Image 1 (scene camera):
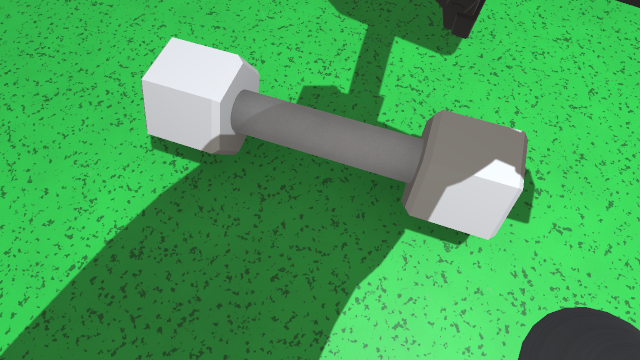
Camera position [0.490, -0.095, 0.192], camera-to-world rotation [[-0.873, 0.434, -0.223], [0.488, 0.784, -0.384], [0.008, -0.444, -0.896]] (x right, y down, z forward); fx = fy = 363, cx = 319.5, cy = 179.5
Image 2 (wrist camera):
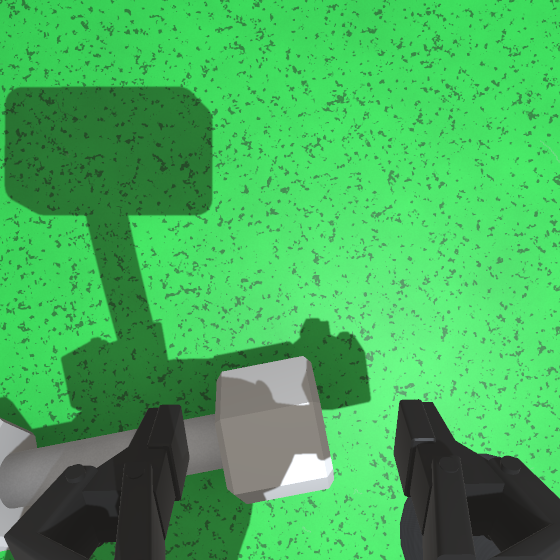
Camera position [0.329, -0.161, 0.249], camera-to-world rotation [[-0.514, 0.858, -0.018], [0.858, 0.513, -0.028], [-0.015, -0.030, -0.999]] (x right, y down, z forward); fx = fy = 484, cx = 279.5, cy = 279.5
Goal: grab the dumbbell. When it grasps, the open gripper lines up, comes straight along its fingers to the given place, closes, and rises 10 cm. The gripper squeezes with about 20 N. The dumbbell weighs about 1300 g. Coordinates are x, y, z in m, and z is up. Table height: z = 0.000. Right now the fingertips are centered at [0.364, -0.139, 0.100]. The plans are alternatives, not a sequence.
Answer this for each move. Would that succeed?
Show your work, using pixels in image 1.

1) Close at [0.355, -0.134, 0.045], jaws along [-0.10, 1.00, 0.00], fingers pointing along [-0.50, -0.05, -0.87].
Open fingertips: [471, 88] and [573, 178]
Their height above the table: 0.045 m
Way in: clear.
The fingers overlap it by 0.015 m from their tips.
They meet a corner or a slope.
That's too steep for friction to hold.
Answer: No.

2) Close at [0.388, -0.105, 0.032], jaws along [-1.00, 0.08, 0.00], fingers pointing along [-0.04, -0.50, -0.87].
Open fingertips: [438, 246] and [550, 193]
Their height above the table: 0.032 m
Way in: clear.
The fingers overlap it by 0.012 m from their tips.
They meet a corner or a slope.
That's too steep for friction to hold.
Answer: No.

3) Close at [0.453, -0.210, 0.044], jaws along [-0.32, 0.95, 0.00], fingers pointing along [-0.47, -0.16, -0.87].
Open fingertips: [227, 68] and [315, 136]
Their height above the table: 0.044 m
Way in: a finger hits the dumbbell at [189, 69].
Answer: No.

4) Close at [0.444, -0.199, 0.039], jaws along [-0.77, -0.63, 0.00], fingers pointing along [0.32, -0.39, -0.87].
Open fingertips: [270, 164] and [319, 69]
Their height above the table: 0.039 m
Way in: clear.
The fingers overlap it by 0.004 m from their tips.
They meet a corner or a slope.
That's too steep for friction to hold.
Answer: No.

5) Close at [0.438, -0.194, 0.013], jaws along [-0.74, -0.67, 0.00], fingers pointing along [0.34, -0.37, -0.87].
Open fingertips: [292, 191] and [329, 102]
Their height above the table: 0.013 m
Way in: clear.
The fingers overlap it by 0.035 m from their tips.
Width at the pads: 0.023 m
Once gripped, the pads press on it head-on.
Weight: about 1300 g
Center of mass: [325, 135]
The pads can hold that.
Answer: Yes.
